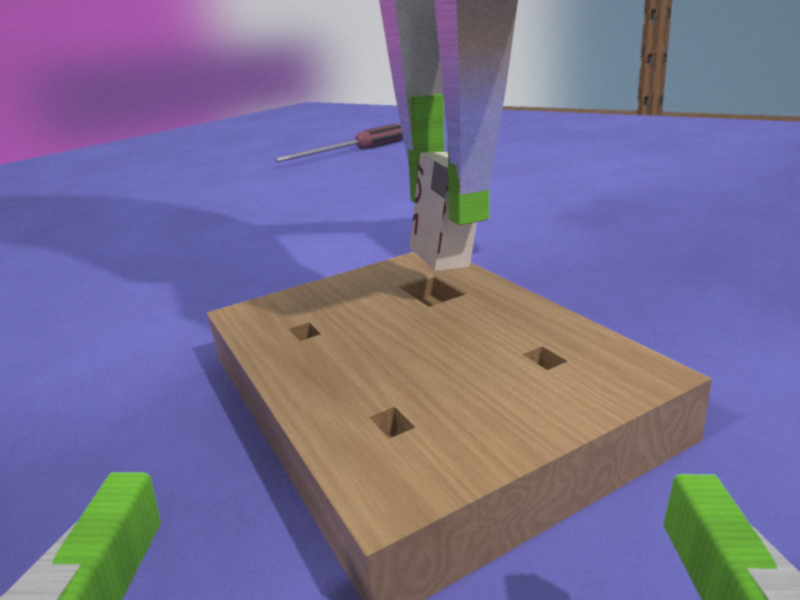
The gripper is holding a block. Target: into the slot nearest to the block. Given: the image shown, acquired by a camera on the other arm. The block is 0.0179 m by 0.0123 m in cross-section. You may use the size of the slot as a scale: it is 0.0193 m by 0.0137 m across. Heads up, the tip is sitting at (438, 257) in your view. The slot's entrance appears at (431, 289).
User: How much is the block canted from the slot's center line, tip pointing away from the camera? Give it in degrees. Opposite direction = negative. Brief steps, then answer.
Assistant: If it were straight, the block would be seen about 68° from end-on
It's seen about 66° from end-on
Its upper end leans 68 - 66 = 2° closer to the camera, so its tip points farther from the camera
Final answer: 2

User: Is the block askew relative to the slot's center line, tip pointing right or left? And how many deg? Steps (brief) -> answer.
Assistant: Tip at (438, 257)
20 mm back along its center line: (447, 197)
If it were straight, that would be at (434, 196)
The difference has a component of 12.4 px right
At about 3.3 px/mm, that's 12.4 / 3.3 = 3.8 mm
Its upper end leans asin(3.8 / 20) = 11° that way, so its tip points left
Final answer: Left, 11°

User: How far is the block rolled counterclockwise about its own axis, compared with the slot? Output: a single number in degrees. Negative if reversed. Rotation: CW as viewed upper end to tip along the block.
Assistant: -5

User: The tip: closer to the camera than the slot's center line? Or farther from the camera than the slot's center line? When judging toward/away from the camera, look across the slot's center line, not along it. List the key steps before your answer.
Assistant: Tip at (438, 257), slot at (431, 289)
Gap along the axis ≈ 12.1 mm
Pushed straight in, it lands at (441, 292)
Its miss has a component of 3.0 px closer to the camera
Scale that way ≈ 1.28 px/mm
Offset = 3.0 / 1.28 = 2.3 mm
Final answer: Closer

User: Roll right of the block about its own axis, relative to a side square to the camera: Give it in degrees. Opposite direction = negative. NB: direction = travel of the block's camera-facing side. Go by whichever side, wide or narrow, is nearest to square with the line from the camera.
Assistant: 31

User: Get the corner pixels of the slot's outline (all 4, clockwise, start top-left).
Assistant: (399, 286), (433, 275), (465, 293), (429, 305)

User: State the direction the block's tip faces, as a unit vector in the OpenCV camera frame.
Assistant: [-0.09, 0.88, 0.47]

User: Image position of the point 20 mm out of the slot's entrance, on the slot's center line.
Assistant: (427, 232)
